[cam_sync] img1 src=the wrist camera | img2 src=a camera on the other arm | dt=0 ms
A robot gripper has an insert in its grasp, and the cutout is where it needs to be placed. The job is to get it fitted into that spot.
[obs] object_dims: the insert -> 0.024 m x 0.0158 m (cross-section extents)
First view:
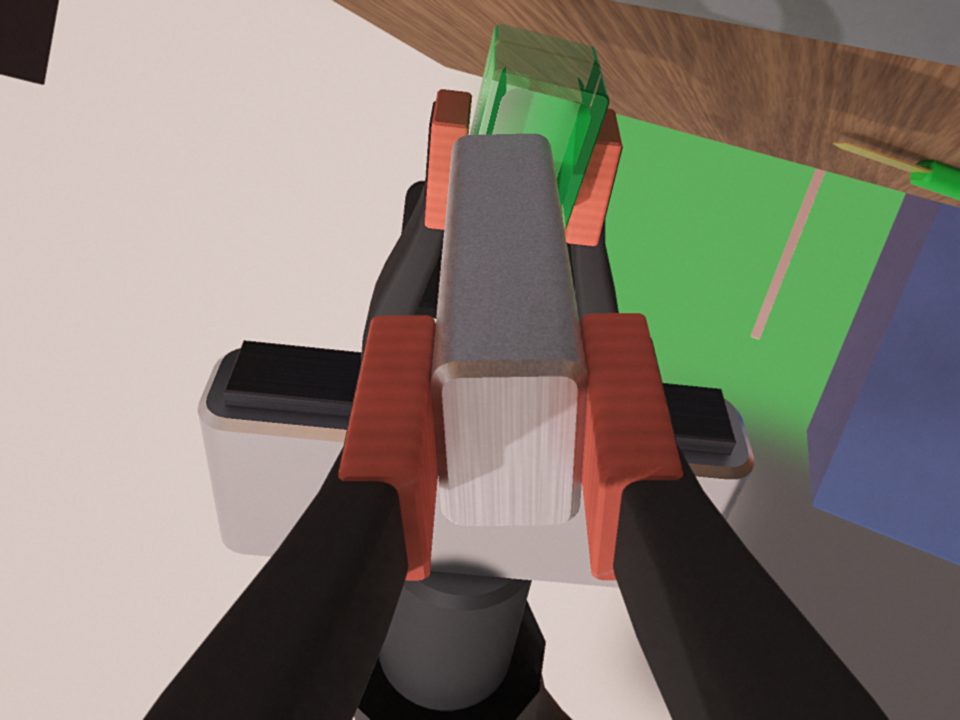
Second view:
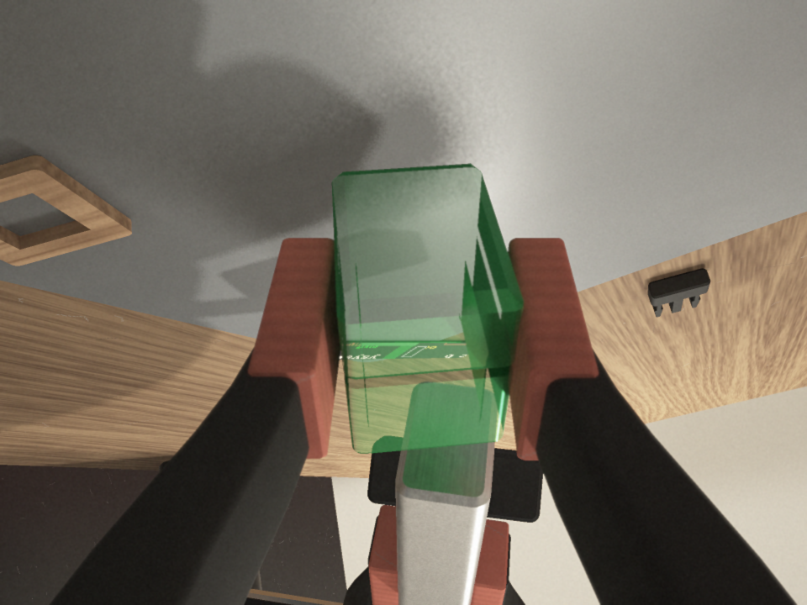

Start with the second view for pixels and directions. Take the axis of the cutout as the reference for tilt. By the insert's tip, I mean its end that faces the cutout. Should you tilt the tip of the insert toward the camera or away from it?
away
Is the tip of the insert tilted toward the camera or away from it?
toward
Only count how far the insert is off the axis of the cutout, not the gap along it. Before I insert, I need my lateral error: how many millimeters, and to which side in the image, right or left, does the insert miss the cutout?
5.5 mm, right
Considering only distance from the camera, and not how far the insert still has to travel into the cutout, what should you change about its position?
Move it closer to the camera
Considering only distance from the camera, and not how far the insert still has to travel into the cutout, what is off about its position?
It is too far from the camera
